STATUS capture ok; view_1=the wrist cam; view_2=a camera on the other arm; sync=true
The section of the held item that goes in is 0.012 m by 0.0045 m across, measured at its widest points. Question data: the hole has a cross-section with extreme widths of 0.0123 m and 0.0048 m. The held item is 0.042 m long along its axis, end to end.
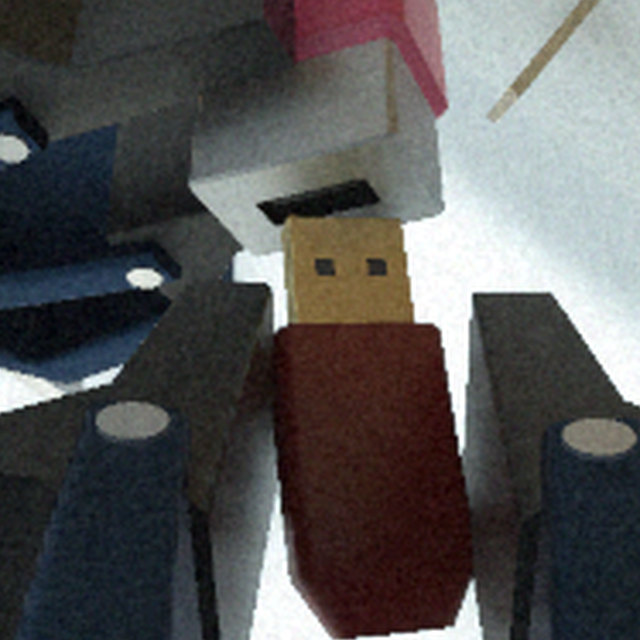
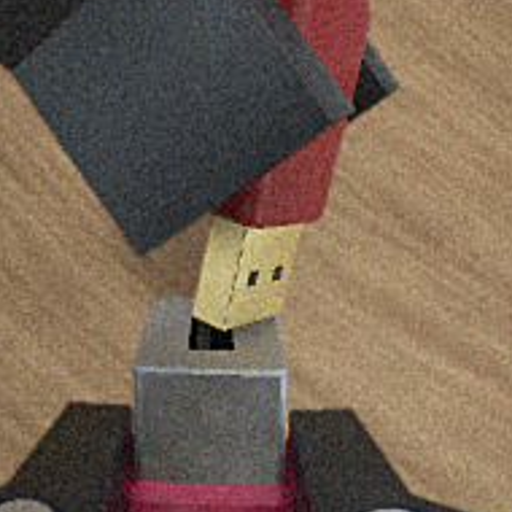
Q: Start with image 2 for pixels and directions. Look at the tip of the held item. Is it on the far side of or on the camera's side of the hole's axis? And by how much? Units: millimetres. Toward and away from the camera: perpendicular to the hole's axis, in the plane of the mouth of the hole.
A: Far side, 1.3 mm
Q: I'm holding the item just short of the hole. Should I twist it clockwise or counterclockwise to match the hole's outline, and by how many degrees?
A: Counterclockwise, 35 degrees.
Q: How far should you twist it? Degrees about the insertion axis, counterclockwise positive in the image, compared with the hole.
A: +35
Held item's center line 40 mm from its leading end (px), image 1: (389, 614)
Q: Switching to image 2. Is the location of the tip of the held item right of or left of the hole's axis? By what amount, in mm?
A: Right, 2.8 mm
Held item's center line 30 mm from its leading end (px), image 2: (300, 54)
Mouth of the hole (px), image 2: (211, 329)
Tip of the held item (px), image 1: (341, 224)
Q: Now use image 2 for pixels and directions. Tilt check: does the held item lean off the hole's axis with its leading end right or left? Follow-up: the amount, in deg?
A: Left, 11 degrees
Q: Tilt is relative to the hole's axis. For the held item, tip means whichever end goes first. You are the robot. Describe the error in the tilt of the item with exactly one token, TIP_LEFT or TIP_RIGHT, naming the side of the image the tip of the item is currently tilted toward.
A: TIP_LEFT
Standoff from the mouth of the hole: 1.3 mm
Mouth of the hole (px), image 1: (318, 203)
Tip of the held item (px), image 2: (237, 316)
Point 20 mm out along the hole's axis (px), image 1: (319, 380)
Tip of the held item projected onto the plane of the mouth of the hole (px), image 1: (340, 214)
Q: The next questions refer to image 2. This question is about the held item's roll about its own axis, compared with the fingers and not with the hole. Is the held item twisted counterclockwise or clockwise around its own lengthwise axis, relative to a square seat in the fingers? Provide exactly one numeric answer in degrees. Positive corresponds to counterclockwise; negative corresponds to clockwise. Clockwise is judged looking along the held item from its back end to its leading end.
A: -14
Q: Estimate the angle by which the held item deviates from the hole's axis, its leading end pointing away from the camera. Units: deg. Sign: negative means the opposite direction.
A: 0
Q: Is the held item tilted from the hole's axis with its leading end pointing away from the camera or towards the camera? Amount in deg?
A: 0 degrees
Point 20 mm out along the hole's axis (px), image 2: (216, 152)
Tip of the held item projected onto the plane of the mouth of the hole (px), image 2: (236, 326)
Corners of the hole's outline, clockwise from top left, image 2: (192, 311), (232, 312), (234, 351), (187, 349)
